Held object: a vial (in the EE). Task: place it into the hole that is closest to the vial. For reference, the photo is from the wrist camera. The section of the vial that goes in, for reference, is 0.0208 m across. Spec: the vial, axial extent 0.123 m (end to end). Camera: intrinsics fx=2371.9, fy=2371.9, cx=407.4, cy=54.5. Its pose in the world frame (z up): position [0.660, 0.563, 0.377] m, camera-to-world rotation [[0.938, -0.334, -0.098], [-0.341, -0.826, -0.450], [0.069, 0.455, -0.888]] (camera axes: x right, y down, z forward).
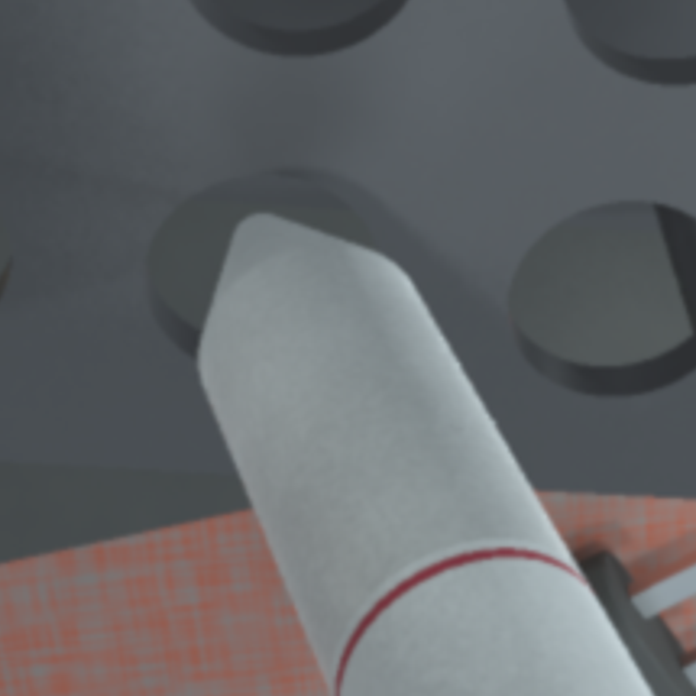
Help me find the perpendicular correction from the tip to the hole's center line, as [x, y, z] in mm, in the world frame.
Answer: [-1.8, -5.7, 0.0]
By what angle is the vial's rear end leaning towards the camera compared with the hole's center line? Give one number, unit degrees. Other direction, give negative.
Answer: -1
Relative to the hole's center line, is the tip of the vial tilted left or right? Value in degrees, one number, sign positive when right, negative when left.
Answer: -14
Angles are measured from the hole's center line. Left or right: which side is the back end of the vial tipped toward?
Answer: Right
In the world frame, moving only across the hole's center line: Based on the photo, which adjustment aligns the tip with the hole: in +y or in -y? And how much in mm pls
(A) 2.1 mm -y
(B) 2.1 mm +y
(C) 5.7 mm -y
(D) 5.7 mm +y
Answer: C
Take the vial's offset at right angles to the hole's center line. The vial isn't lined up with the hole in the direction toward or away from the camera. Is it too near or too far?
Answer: Too near
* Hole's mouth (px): (263, 277)
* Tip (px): (259, 236)
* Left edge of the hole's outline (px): (144, 281)
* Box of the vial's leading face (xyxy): [233, 213, 285, 260]
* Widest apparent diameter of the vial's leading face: 54 px
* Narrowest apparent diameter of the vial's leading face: 44 px
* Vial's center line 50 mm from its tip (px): (420, 560)
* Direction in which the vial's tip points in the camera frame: [-0.31, -0.45, 0.84]
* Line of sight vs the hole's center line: 32°
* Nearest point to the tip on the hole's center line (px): (263, 288)
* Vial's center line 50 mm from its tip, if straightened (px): (268, 573)
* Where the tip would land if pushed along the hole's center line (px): (259, 225)
